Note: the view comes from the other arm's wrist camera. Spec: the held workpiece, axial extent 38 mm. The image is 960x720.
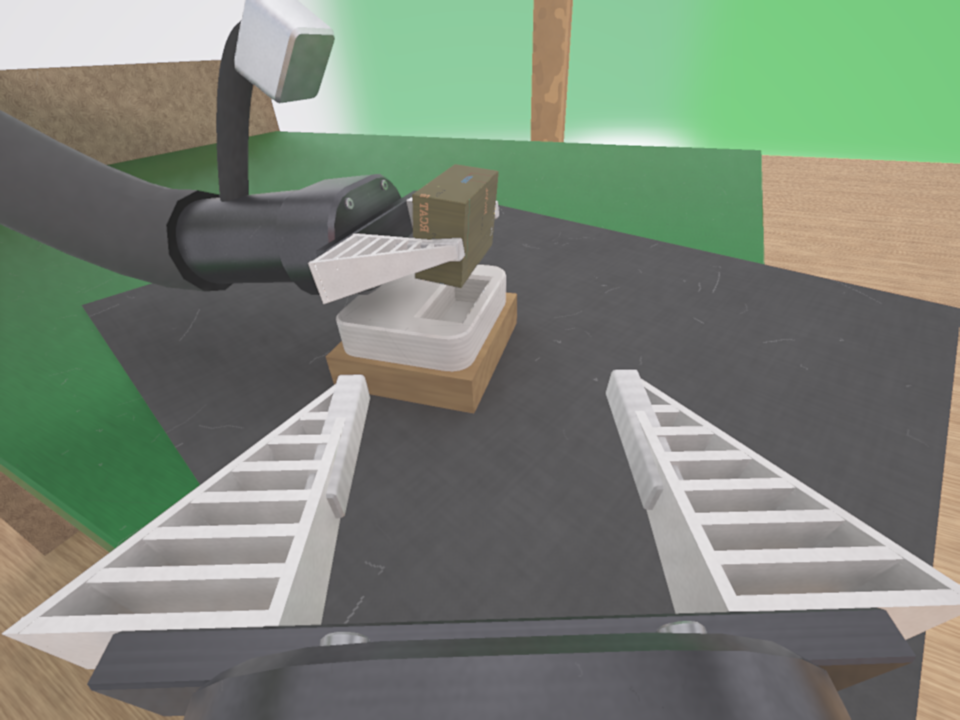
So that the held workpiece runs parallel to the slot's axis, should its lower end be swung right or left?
right

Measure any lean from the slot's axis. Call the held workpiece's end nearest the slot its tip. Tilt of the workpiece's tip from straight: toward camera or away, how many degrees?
Away, 3°

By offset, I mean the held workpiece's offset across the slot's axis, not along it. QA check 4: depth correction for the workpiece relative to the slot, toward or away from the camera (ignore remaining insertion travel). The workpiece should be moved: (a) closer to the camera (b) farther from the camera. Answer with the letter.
b

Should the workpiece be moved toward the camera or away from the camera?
away from the camera

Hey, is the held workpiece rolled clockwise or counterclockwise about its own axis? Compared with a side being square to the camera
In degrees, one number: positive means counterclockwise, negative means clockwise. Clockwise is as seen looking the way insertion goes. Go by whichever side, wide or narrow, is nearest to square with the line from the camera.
-18

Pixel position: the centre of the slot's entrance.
[456, 295]

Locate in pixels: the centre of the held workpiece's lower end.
[456, 260]

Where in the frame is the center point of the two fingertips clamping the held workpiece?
[481, 227]

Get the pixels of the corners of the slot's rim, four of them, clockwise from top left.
[453, 274], [489, 277], [460, 320], [418, 315]

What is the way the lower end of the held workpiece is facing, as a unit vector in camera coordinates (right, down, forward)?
[-0.07, 0.78, 0.62]

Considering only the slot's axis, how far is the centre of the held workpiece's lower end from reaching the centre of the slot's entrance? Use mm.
26.6 mm

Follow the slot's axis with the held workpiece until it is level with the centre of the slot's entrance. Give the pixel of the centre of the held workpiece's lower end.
[460, 307]

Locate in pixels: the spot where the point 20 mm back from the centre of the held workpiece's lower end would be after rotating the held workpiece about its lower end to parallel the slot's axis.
[453, 220]
